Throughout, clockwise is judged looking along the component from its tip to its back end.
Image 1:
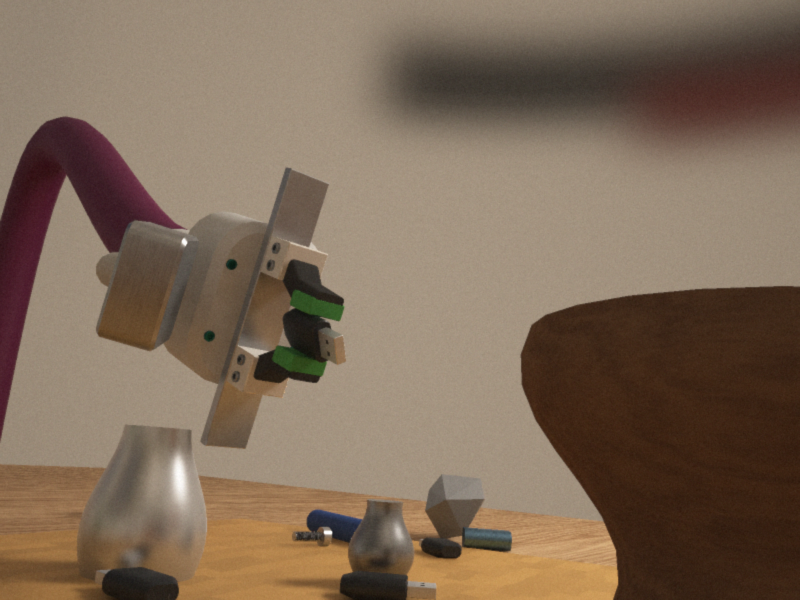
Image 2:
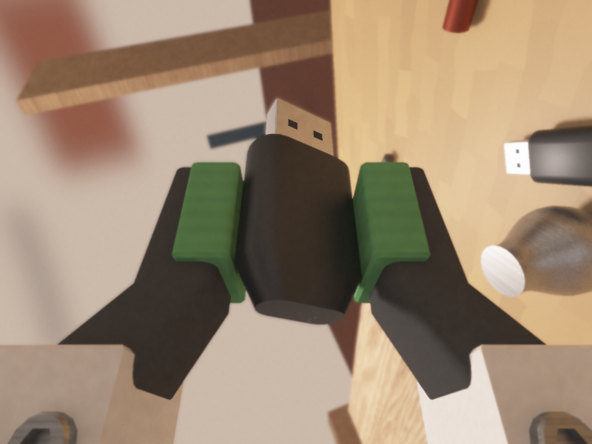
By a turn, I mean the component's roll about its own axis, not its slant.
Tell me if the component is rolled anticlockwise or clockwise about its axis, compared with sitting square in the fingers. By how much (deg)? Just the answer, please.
29° anticlockwise

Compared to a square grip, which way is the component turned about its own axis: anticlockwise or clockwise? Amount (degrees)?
29° anticlockwise
